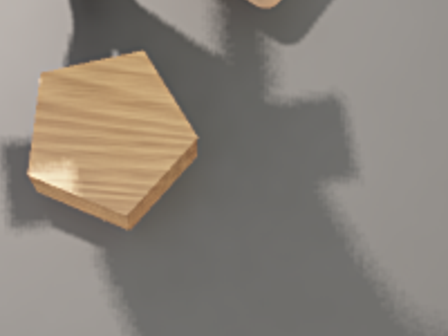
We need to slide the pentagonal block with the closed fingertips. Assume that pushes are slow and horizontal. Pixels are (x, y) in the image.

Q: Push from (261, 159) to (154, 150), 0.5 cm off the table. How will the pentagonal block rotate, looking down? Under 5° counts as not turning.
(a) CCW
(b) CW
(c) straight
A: c
